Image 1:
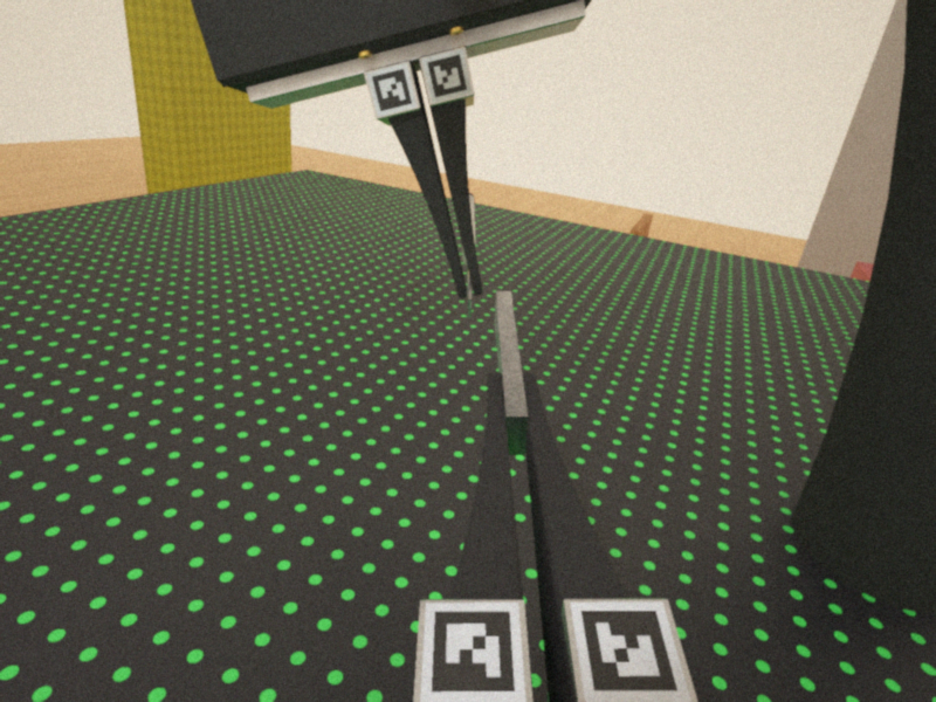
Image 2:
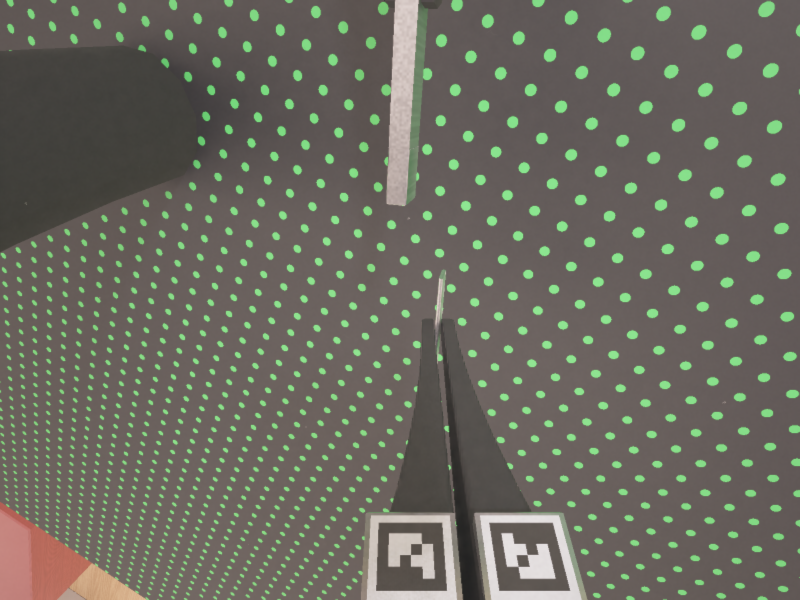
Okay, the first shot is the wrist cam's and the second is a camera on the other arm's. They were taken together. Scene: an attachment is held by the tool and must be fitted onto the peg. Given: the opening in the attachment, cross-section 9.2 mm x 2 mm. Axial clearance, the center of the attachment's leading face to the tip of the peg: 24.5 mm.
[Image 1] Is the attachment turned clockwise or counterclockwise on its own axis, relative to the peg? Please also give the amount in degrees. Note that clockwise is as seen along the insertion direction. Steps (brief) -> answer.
Across its leading end, its midline runs from (494, 306) to (510, 306)
Matched to the peg, that would run from (494, 307) to (510, 306)
So it's rolled about 1° clockwise
Answer: clockwise, 1°
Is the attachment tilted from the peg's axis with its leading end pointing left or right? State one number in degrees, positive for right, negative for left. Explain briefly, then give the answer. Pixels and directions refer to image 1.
Leading end at (502, 306)
50 mm back along its center line: (511, 391)
If it were straight, that would be at (512, 386)
The difference has a component of 0.8 px left
At about 3.56 px/mm, that's 0.8 / 3.56 = 0.2 mm
Its rear end leans asin(0.2 / 50) = 0° that way
Answer: 0
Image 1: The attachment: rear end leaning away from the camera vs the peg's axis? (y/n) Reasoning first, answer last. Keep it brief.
Leading end at (502, 306)
50 mm back along its center line: (511, 391)
If it were straight, that would be at (512, 386)
The difference has a component of 5.1 px away from the camera
At about 2.93 px/mm, that's 5.1 / 2.93 = 1.7 mm
Its rear end leans asin(1.7 / 50) = 2° that way, so its leading end points towards the camera
Answer: yes
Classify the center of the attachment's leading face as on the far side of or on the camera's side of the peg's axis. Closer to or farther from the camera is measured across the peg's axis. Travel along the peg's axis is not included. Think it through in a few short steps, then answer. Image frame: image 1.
Image 1: leading end at (502, 306), peg at (469, 308)
Image 2: leading end at (401, 201), peg at (442, 274)
Let g be the gap along the axis, d the offset away from image 1's camera, and s the offset to the right in image 1
s ≈ 12.5 mm
In image 1 it looks -0.4 mm out along the axis: 0.45 g + 0.89 d - 0.05 s = -0.4
In image 2 it looks 19.0 mm out along the axis: 0.94 g + 0.35 d + 0.02 s = 19.0
Solving: g = 24.5 mm, d = -12.1 mm
Answer: camera's side
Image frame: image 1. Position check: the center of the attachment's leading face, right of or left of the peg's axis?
right
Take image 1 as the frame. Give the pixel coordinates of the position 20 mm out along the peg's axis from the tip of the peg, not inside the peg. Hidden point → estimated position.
(469, 332)
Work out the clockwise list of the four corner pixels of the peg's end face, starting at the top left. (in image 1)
(467, 299), (471, 299), (471, 317), (468, 317)
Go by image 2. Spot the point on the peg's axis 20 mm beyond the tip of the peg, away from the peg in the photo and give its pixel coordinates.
(448, 211)
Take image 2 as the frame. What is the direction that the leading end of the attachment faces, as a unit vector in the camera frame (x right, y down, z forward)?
[-0.06, 0.93, 0.37]
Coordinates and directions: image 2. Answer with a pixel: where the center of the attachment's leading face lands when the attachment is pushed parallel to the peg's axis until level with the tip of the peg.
(396, 284)
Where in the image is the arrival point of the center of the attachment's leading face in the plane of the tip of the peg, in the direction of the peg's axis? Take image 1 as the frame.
(499, 278)
